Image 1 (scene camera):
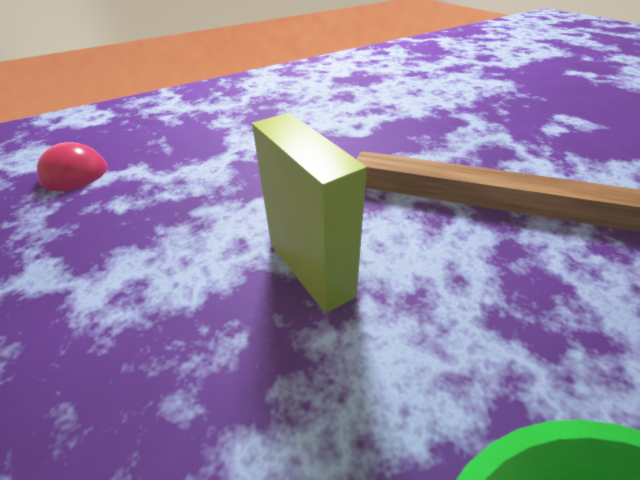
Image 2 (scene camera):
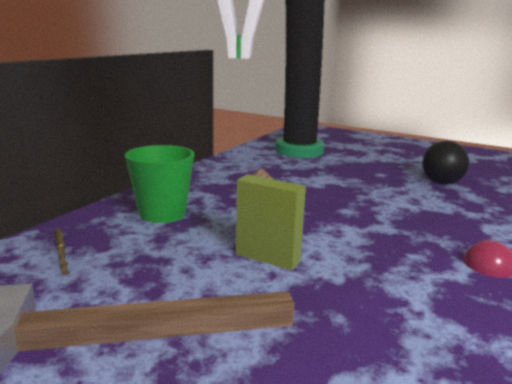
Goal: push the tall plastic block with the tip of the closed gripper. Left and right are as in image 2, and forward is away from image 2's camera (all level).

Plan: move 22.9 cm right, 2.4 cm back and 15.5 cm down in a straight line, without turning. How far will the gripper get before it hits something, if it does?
All the way
